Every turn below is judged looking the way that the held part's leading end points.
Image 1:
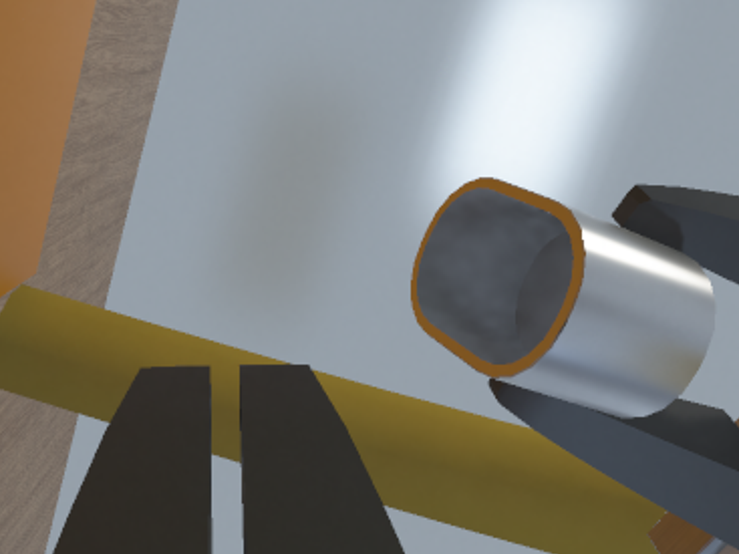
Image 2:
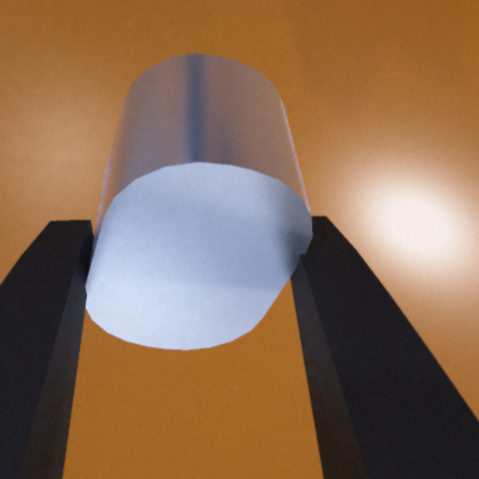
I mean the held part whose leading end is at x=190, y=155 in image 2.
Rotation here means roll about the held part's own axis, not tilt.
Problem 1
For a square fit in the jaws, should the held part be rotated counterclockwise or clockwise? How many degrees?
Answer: Counterclockwise, 17°

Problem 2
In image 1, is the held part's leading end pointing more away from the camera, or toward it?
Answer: Toward
